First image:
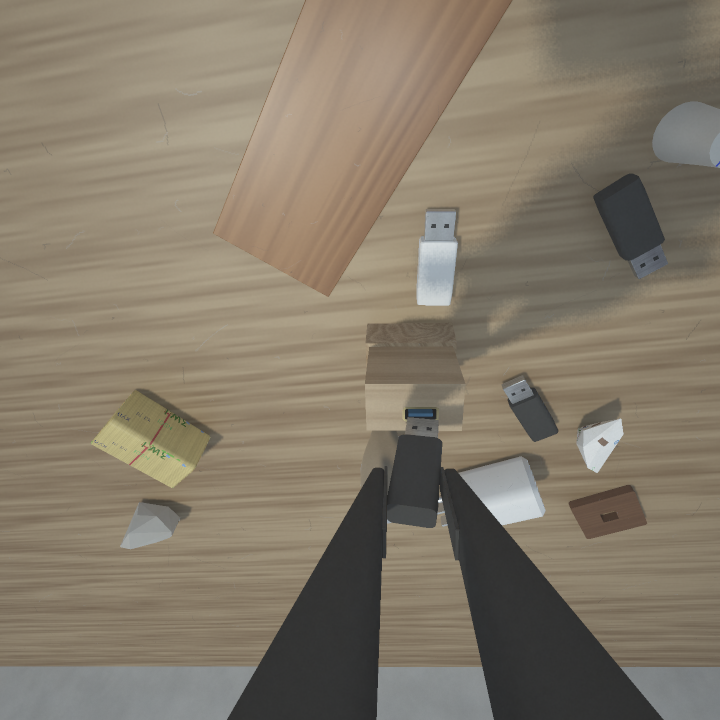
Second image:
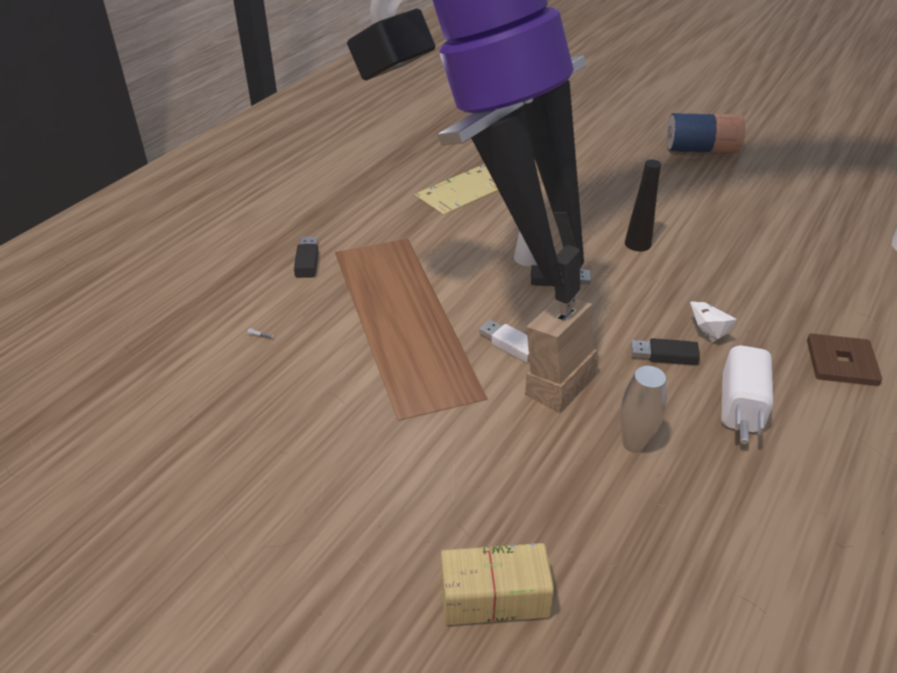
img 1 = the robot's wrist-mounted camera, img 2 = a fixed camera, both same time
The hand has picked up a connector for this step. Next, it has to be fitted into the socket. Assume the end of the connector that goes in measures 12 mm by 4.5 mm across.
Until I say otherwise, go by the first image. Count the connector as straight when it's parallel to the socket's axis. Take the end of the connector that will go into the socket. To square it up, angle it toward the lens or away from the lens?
Away from the lens
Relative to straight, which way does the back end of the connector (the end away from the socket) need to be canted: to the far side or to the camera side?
Camera side
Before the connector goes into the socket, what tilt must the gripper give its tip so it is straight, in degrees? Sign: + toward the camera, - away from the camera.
-6°
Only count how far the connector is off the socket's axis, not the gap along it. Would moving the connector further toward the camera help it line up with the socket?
Yes
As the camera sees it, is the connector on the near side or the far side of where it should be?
the far side
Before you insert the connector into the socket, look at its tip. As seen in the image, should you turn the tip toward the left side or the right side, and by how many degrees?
The left side, 9 degrees
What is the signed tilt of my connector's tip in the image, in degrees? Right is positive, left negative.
9°
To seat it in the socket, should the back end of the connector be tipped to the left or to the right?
right
